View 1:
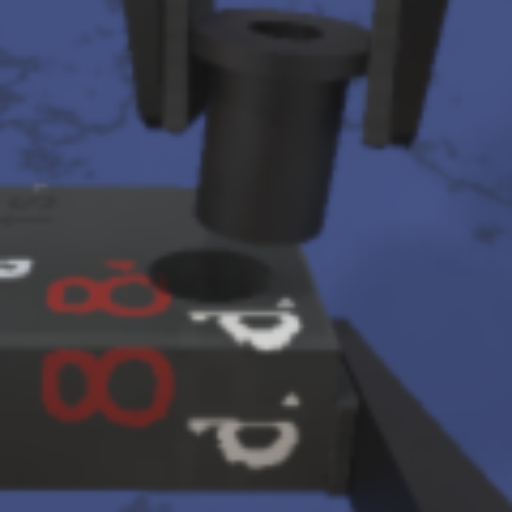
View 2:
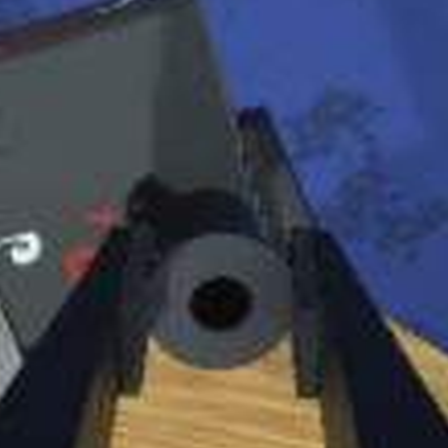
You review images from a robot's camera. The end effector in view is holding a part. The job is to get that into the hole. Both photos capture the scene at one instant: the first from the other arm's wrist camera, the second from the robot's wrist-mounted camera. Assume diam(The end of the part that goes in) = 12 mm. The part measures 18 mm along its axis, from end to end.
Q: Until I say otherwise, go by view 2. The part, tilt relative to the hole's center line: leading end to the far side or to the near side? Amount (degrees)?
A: 0 degrees
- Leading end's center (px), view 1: (258, 218)
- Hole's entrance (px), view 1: (210, 274)
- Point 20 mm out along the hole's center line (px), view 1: (218, 69)
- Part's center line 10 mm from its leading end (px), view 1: (273, 115)
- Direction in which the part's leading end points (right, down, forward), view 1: [-0.07, 0.89, 0.46]
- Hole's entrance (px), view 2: (173, 214)
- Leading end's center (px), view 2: (207, 234)
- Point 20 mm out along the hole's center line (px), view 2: (167, 288)
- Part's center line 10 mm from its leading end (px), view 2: (214, 271)
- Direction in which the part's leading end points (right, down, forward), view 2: [-0.08, -0.41, 0.91]
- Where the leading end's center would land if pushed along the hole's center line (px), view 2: (207, 213)
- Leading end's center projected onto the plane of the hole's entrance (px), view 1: (254, 279)
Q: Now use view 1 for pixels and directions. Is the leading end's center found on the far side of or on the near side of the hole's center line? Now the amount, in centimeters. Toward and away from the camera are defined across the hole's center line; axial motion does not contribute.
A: 0.06 cm to the near side
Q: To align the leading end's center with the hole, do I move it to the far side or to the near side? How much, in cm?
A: 0.06 cm to the far side
